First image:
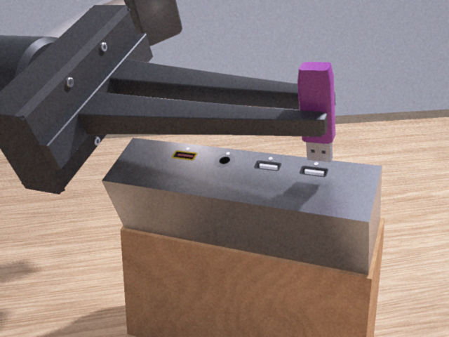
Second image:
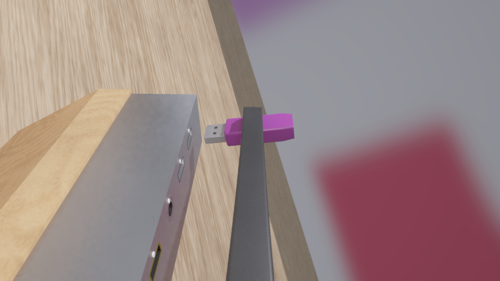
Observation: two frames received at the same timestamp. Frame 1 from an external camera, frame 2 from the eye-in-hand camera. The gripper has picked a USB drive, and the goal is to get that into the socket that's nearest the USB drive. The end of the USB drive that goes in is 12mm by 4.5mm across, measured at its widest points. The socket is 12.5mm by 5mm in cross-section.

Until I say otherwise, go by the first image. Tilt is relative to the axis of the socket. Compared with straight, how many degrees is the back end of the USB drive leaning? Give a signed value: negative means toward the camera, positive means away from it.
+9°
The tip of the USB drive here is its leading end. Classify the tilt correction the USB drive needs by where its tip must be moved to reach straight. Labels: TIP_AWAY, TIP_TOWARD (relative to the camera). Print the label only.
TIP_AWAY
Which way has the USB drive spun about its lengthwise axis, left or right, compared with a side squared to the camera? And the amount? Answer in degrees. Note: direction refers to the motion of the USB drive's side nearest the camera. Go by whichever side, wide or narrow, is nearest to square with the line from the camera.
15° left
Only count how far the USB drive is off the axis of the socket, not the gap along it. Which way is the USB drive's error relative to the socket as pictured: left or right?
Right
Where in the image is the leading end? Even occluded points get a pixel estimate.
x=319, y=158
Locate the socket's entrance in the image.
x=313, y=171
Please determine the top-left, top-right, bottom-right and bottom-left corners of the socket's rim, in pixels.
x=303, y=166, x=327, y=169, x=324, y=176, x=300, y=173
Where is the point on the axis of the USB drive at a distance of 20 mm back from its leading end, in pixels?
x=318, y=123
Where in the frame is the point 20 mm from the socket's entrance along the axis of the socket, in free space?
x=311, y=141
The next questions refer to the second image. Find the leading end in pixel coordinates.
x=206, y=134
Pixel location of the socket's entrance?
x=189, y=138
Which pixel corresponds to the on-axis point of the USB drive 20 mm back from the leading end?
x=241, y=131
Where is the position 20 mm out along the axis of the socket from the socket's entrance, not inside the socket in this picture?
x=225, y=139
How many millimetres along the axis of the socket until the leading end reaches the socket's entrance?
8.9 mm
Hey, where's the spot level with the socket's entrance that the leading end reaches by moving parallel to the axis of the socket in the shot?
x=190, y=134
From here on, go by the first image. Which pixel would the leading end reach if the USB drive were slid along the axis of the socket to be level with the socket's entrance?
x=320, y=171
